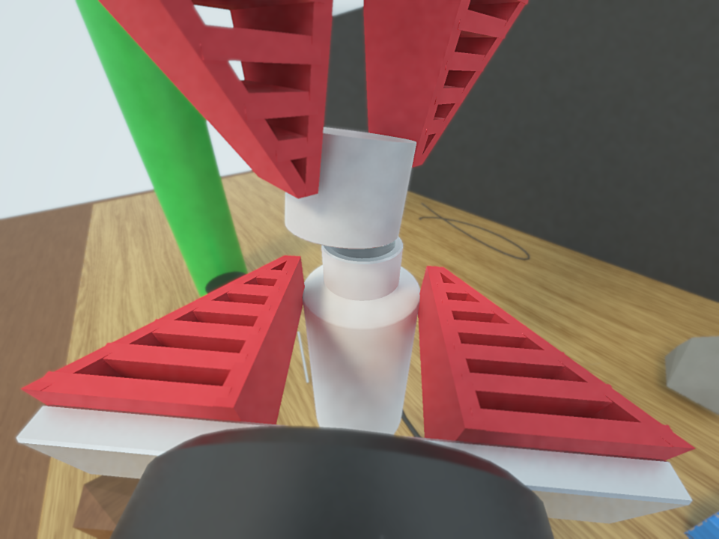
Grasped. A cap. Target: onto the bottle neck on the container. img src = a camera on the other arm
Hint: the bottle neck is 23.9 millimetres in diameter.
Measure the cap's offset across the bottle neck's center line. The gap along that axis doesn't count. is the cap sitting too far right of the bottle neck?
no

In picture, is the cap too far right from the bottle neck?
No

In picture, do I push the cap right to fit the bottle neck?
Yes

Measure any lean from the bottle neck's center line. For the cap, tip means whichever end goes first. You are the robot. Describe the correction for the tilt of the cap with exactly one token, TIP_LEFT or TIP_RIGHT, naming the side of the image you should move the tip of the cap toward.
TIP_RIGHT

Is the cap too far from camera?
No

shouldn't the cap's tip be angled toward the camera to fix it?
no
